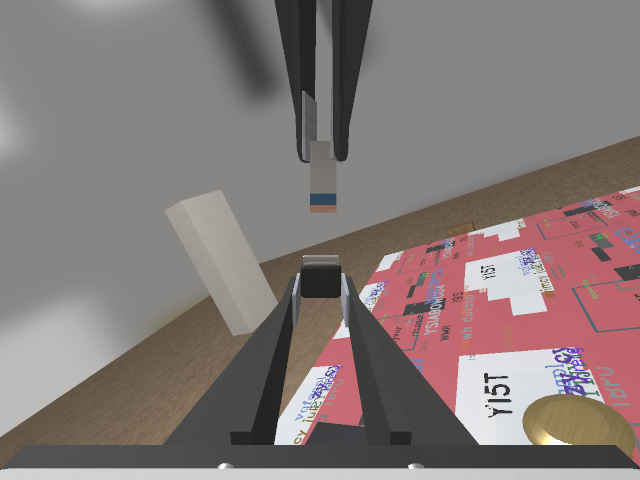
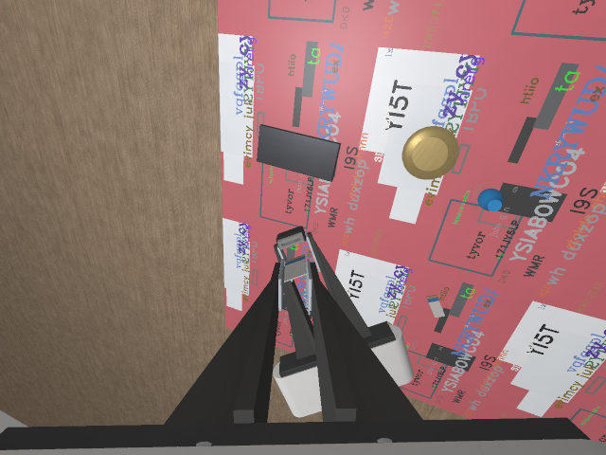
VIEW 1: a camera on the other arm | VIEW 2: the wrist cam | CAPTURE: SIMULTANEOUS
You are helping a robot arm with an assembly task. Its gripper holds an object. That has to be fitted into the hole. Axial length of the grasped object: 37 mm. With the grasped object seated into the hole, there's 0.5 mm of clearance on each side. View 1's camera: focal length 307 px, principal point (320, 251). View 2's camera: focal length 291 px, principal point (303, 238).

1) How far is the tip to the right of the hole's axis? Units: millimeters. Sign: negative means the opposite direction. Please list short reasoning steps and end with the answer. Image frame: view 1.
Tip at (323, 212), hole at (320, 255)
Gap along the axis ≈ 24.7 mm
Pushed straight in, it lands at (323, 257)
Its miss has a component of 2.2 px to the right
Scale that way ≈ 1.77 px/mm
Offset = 2.2 / 1.77 = 1.2 mm
=> +1.2
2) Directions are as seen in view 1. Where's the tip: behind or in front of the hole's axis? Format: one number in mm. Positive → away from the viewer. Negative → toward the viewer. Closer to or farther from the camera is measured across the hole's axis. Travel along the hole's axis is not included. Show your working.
View 1: tip at (323, 212), hole at (320, 255)
View 2: tip at (295, 258), hole at (291, 241)
Let g be the gap along the axis, d the offset away from view 1's camera, and s the offset to the right in view 1
s ≈ 1.2 mm
In view 1 it looks 23.4 mm out along the axis: 0.99 g + 0.15 d = 23.4
In view 2 it looks 11.2 mm out along the axis: 0.25 g - 0.89 d - 0.38 s = 11.2
Solving: g = 24.6 mm, d = -6.2 mm
=> -6.2
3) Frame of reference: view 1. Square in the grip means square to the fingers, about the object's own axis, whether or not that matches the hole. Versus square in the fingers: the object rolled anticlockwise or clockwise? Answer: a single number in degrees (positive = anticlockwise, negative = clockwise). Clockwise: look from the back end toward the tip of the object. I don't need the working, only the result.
+20
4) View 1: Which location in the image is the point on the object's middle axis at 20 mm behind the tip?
(323, 174)
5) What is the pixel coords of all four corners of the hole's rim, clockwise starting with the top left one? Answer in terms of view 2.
(281, 243), (299, 237), (300, 239), (282, 246)
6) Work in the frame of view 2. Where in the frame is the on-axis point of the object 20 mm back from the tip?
(295, 267)
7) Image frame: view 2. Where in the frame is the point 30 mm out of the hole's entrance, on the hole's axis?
(290, 252)
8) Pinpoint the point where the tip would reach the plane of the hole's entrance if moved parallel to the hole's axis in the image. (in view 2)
(295, 248)
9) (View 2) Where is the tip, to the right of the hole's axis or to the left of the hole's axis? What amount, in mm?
right, 3.4 mm
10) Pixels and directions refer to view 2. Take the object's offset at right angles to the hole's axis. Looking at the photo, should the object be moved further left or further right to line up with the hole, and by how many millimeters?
Further left, 3.4 mm
